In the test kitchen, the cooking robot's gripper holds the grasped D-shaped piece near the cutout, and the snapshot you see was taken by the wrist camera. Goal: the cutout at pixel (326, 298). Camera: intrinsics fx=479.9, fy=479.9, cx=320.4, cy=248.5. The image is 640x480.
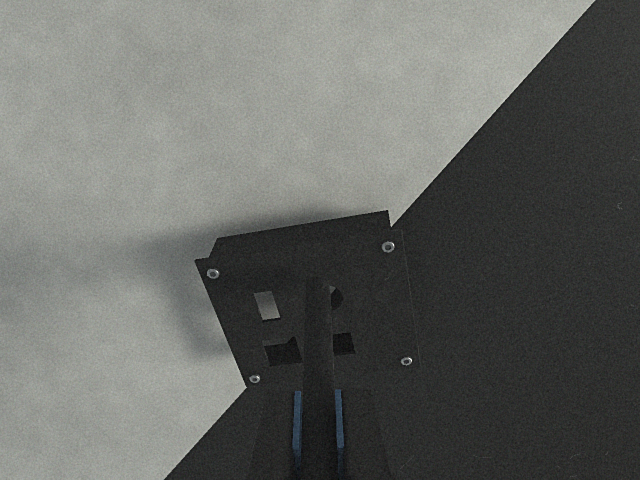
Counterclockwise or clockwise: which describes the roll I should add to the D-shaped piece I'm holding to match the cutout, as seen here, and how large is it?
Counterclockwise, 10°.

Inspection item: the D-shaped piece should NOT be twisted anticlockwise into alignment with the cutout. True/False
False

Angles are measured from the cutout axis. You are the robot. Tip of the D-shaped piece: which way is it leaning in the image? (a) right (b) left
b

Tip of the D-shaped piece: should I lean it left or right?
Right.

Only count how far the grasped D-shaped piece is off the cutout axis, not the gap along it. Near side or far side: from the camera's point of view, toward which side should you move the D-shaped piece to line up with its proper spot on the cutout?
Far side

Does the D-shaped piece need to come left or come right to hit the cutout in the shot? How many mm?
Right, 4.3 mm

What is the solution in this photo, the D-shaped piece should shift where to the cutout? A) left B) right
B

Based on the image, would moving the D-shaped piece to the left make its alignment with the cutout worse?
Yes
